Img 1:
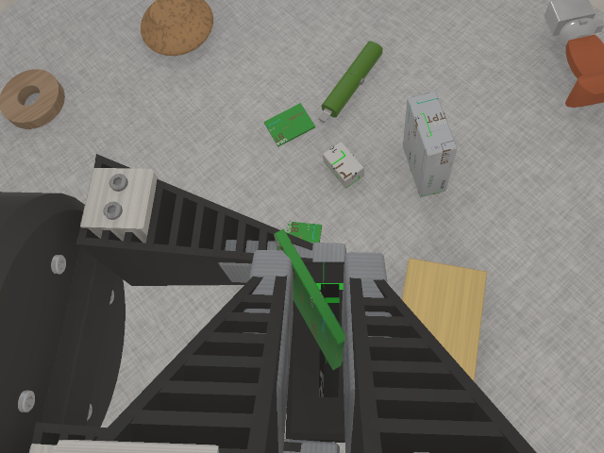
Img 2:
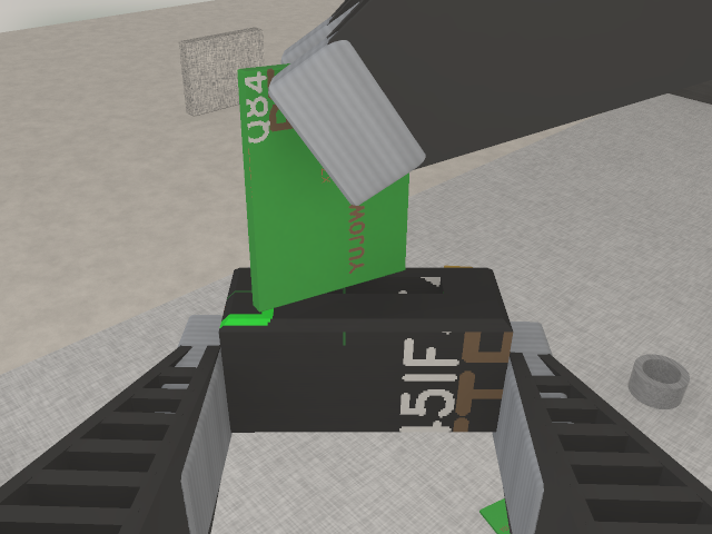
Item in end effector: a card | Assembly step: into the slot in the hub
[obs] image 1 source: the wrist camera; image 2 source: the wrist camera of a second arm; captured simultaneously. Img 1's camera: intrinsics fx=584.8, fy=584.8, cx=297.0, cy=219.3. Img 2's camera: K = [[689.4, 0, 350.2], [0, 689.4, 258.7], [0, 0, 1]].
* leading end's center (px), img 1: (310, 322)
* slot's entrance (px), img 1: (329, 338)
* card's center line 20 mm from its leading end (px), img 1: (310, 300)
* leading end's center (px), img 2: (332, 287)
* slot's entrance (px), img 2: (355, 285)
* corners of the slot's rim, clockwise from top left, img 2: (269, 276), (440, 277), (444, 293), (266, 293)
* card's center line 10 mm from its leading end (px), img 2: (332, 224)
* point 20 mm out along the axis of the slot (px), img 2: (356, 163)
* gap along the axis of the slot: 2.4 mm
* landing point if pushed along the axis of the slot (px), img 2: (332, 301)
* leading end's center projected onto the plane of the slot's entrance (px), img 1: (311, 324)
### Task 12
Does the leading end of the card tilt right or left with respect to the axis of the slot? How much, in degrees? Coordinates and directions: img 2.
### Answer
0°
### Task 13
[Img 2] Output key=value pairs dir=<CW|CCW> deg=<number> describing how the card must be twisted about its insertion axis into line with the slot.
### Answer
dir=CW deg=31
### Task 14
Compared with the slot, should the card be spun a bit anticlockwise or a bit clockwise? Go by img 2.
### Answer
clockwise
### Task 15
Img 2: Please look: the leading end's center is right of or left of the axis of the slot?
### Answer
left
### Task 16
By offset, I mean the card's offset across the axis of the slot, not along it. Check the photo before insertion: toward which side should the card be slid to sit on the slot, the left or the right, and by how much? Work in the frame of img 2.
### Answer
The right, 3.3 mm
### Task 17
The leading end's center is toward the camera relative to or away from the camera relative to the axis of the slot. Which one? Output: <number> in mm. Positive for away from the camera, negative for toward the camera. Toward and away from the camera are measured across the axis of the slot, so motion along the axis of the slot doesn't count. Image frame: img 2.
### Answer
-4.2
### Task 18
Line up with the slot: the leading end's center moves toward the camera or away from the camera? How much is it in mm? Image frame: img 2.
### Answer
4.2 mm away
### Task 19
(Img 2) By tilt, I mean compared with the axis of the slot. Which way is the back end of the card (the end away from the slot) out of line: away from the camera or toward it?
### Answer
Away from the camera
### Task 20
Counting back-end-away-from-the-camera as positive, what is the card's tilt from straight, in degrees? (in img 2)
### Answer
6 degrees
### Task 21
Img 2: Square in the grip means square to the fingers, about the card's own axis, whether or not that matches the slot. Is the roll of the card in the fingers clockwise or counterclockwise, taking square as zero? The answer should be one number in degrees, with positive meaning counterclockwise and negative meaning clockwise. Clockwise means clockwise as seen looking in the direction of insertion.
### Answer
31
